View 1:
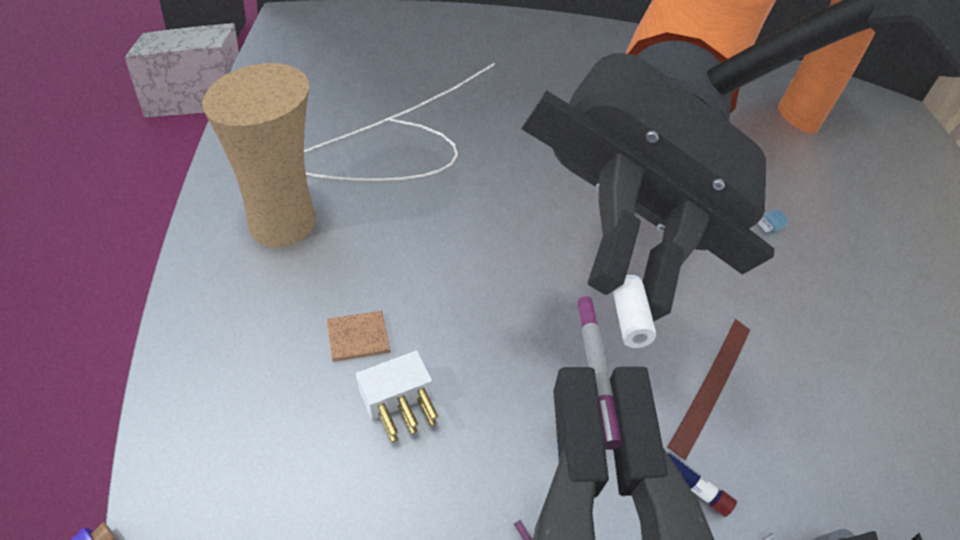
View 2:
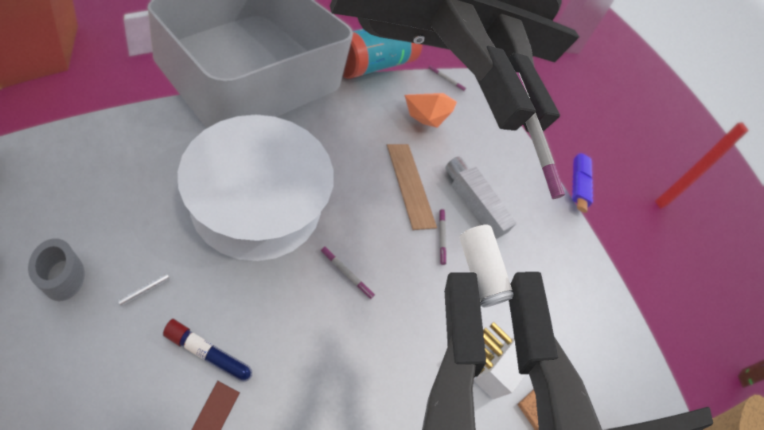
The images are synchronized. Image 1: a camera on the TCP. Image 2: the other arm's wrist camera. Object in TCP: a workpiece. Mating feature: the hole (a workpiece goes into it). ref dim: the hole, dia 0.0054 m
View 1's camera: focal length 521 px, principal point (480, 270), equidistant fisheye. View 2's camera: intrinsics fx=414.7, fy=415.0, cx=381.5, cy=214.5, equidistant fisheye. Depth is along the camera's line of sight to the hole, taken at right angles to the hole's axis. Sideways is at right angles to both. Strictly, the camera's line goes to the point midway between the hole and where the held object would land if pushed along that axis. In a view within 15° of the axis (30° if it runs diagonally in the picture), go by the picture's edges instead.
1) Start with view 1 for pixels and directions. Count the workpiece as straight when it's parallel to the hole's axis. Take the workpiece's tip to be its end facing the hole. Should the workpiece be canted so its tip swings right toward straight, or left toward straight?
Right

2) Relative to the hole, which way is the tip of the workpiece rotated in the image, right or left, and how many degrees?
Left, 2 degrees

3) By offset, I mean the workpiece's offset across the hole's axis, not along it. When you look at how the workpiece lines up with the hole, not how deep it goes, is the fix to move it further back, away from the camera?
Yes

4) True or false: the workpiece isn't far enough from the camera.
True

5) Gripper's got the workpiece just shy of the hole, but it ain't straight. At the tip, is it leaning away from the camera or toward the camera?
Away

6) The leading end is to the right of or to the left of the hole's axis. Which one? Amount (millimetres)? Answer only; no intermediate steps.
14.5 mm left

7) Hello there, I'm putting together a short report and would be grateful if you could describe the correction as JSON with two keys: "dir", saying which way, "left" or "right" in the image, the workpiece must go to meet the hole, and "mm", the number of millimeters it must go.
{"dir": "right", "mm": 14.5}

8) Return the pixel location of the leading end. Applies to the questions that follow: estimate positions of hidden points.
(584, 301)

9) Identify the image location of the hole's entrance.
(640, 338)

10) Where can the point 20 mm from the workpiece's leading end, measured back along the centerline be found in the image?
(595, 354)

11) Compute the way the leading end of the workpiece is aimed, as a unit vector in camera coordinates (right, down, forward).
[0.00, -0.64, 0.77]

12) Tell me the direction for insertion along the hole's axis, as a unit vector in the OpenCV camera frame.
[0.01, -0.71, 0.70]

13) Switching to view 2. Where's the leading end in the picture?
(558, 196)

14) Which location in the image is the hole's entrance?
(475, 231)

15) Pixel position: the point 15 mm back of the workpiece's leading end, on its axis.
(544, 155)

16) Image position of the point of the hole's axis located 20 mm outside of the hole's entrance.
(456, 178)

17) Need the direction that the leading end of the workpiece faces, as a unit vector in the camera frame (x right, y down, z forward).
[0.20, 0.94, -0.28]

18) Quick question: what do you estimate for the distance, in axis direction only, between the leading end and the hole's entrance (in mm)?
1.8

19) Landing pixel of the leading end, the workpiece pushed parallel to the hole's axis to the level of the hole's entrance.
(560, 201)

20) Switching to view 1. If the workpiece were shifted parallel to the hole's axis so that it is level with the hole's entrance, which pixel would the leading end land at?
(584, 297)
